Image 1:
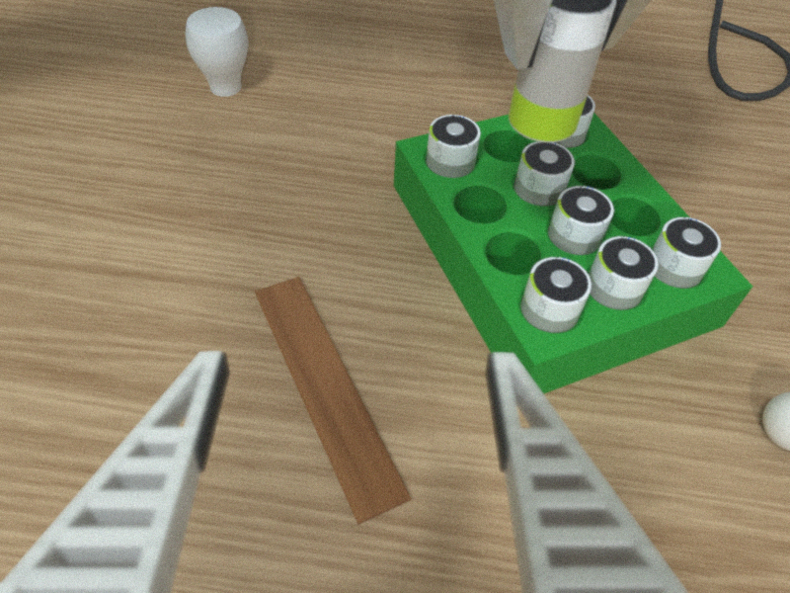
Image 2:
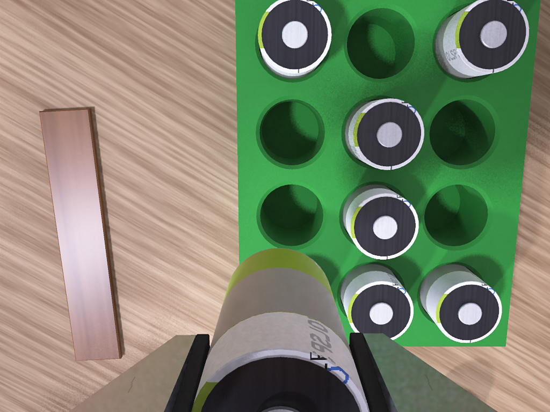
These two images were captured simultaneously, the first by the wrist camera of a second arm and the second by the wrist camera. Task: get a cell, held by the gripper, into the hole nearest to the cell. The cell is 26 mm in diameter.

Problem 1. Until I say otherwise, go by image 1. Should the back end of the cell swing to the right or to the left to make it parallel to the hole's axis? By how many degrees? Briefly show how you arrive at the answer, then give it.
Leading end at (542, 120)
30 mm back along its center line: (561, 49)
If it were straight, that would be at (561, 49)
The difference has a component of 0.2 px to the left
At about 2.96 px/mm, that's 0.2 / 2.96 = 0.1 mm
Its back end leans asin(0.1 / 30) = 0° that way
Final answer: 0°
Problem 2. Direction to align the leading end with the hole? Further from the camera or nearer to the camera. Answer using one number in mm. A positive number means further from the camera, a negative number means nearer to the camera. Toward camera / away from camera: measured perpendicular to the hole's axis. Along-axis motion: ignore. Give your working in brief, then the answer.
Image 1: leading end at (542, 120), hole at (513, 250)
Image 2: leading end at (278, 297), hole at (291, 216)
Let g be the gap along the axis, d the offset away from image 1's camera, and s the offset to the right in image 1
s ≈ -2.4 mm
In image 1 it looks 50.0 mm out along the axis: 0.68 g + 0.73 d = 50.0
In image 2 it looks 19.6 mm out along the axis: 0.22 g - 0.65 d + 0.73 s = 19.6
Solving: g = 79.8 mm, d = -5.8 mm
Final answer: 5.8
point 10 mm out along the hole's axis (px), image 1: (517, 236)
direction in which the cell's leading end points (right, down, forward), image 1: [-0.05, 0.61, 0.79]
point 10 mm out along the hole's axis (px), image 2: (292, 221)
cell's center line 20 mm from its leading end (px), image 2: (279, 335)
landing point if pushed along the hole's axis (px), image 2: (278, 223)
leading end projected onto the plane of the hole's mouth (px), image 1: (506, 258)
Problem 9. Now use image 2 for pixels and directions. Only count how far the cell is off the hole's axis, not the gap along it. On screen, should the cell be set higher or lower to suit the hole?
higher
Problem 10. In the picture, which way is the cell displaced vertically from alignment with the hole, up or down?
Down
